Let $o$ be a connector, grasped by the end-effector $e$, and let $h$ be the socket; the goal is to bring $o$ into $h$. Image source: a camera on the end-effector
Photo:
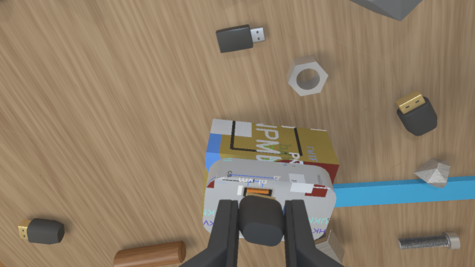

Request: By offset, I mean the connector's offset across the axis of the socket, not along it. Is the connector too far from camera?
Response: No
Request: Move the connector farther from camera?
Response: Yes
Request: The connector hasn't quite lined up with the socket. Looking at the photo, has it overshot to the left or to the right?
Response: It has overshot to the right.
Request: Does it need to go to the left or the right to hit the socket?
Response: left
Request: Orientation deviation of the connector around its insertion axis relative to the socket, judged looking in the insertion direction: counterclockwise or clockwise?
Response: clockwise
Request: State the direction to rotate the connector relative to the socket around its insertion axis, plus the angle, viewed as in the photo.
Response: counterclockwise, 5°
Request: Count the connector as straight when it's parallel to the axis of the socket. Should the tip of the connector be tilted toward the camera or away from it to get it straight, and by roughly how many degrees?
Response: Toward the camera, 22°
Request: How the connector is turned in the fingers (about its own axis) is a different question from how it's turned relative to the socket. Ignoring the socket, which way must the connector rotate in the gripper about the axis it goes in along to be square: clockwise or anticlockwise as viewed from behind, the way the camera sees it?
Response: anticlockwise
